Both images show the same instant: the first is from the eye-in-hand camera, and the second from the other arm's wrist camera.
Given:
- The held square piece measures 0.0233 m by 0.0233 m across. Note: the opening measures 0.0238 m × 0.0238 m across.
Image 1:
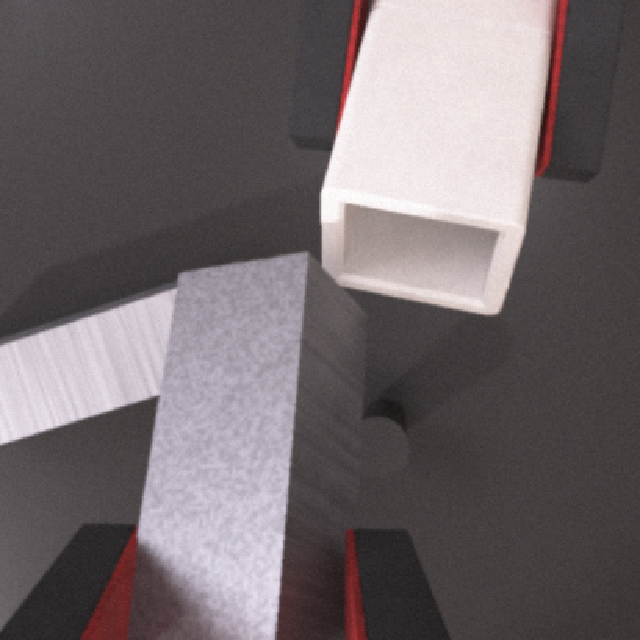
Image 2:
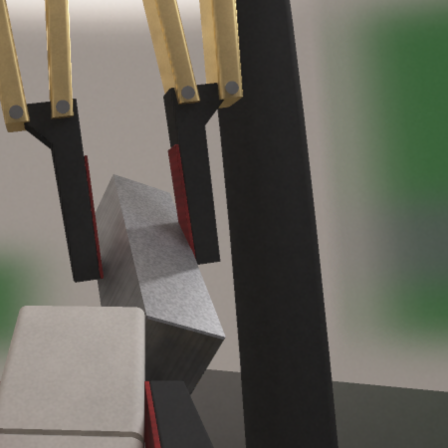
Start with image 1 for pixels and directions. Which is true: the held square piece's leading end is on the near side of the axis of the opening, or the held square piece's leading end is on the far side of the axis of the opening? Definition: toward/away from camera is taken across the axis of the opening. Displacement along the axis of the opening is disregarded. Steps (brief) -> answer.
Image 1: tip at (275, 291), opening at (415, 257)
Image 2: tip at (168, 360), opening at (84, 353)
Let g be the gap along the axis, d the offset away from image 1's camera, and s the offset to the right in image 1
s ≈ -20.8 mm
In image 1 it looks 10.3 mm out along the axis: 0.87 g + 0.48 d + 0.03 s = 10.3
In image 2 it looks 0.8 mm out along the axis: 0.69 g - 0.71 d - 0.17 s = 0.8
Solving: g = 6.8 mm, d = 10.5 mm
So: far side
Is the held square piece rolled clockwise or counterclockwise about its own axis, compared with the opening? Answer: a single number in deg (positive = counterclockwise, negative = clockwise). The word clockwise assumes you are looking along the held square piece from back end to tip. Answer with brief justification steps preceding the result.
Across its tip, its midline runs from (218, 300) to (336, 282)
Matched to the opening, that would run from (209, 287) to (342, 295)
So it's rolled about 24° counterclockwise
So: 24
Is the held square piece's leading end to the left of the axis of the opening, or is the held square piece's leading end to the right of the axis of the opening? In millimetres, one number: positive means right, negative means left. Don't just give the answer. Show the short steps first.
Tip at (275, 291), opening at (415, 257)
Gap along the axis ≈ 6.8 mm
Pushed straight in, it lands at (285, 256)
Its miss has a component of 126.1 px left
Scale that way ≈ 6.07 px/mm
Offset = 126.1 / 6.07 = 20.8 mm
So: -20.8
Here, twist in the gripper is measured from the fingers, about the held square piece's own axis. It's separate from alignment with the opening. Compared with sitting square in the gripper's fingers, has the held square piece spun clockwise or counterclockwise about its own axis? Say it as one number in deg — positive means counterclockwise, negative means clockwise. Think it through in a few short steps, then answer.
Across its tip, its midline runs from (218, 300) to (336, 282)
Square in the fingers, that would run from (209, 286) to (342, 296)
So it's rolled about 26° counterclockwise
So: 26
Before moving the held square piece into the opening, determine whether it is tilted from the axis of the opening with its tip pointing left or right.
left
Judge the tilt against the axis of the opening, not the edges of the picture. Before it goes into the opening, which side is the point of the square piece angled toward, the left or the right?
It's angled toward the left.
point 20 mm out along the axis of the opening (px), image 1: (392, 371)
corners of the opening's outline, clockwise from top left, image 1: (343, 204), (499, 234), (480, 304), (342, 277)
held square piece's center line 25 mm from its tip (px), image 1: (260, 437)
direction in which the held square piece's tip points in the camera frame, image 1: [0.07, -0.85, 0.53]
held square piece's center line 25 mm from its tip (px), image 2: (153, 301)
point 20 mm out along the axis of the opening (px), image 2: (90, 303)
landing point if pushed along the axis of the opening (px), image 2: (169, 379)
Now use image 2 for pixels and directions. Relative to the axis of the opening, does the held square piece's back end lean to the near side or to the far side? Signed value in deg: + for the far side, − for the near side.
1
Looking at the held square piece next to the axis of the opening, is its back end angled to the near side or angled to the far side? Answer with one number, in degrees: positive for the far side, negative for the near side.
1
